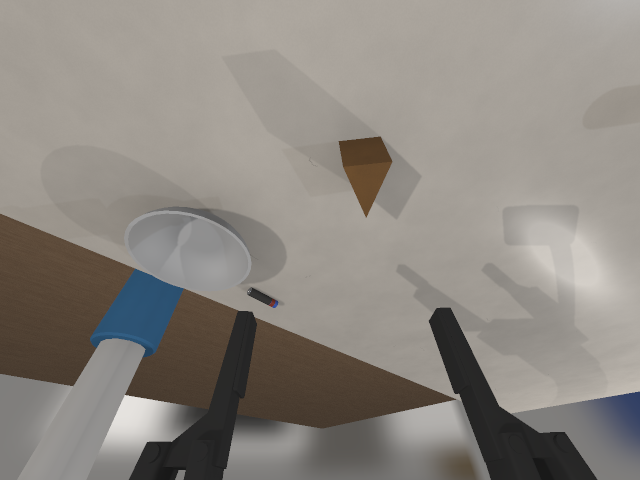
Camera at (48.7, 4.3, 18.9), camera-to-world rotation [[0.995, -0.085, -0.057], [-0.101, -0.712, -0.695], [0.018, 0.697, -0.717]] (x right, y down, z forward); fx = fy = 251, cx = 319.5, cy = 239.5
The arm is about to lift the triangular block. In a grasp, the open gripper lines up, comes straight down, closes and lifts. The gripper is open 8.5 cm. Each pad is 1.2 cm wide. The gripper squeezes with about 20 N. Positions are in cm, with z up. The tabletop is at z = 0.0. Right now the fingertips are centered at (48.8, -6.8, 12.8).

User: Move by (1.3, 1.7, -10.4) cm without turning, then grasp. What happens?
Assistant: It's held firmly, and lifts cleanly.

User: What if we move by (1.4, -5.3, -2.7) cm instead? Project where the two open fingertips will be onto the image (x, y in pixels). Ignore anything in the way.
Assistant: (302, 318) and (423, 315)

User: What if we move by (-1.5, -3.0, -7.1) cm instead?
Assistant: (261, 253) and (372, 251)
